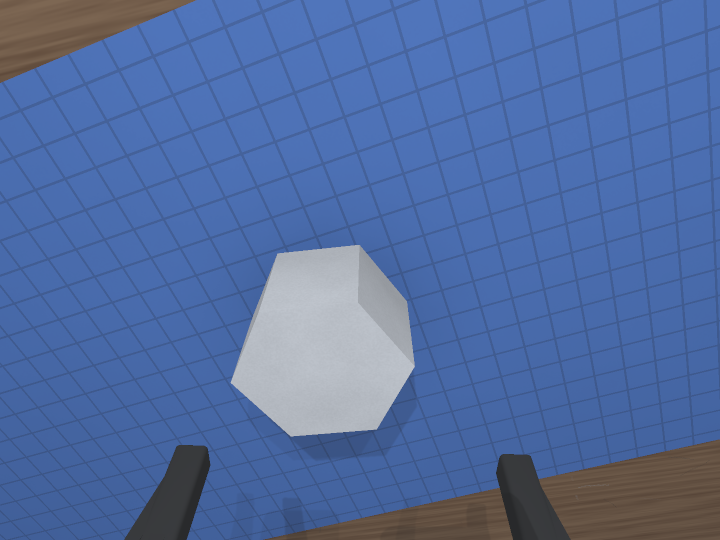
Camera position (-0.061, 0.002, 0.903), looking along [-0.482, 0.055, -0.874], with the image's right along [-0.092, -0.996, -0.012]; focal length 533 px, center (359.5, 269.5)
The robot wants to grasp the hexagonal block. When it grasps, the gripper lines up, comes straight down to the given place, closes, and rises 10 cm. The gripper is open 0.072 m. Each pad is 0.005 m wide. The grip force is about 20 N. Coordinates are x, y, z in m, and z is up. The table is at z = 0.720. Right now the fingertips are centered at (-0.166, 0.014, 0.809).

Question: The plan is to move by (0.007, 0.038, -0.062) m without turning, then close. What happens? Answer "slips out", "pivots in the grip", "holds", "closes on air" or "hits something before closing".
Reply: hits something before closing
